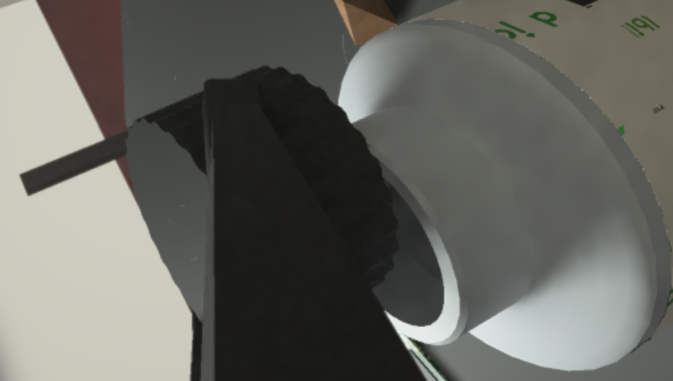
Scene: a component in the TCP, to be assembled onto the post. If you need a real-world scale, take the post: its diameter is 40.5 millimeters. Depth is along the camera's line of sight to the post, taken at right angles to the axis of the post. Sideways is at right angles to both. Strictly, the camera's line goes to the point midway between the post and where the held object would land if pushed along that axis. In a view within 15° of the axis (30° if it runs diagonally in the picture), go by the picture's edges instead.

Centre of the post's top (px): (371, 238)
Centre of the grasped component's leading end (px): (302, 177)
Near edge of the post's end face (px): (430, 219)
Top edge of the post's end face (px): (317, 144)
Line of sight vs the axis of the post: 62.6 degrees
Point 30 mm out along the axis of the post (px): (227, 313)
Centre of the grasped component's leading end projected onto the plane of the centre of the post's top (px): (313, 172)
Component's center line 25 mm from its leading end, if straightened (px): (191, 229)
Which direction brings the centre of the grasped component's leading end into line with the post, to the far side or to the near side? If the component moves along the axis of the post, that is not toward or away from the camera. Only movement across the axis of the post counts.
Near side
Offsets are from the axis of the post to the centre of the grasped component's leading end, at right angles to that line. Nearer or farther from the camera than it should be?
farther
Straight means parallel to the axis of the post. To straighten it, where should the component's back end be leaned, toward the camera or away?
It should be leaned away from the camera.
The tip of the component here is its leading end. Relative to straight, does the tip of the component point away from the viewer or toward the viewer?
away
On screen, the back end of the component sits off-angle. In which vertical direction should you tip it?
Up
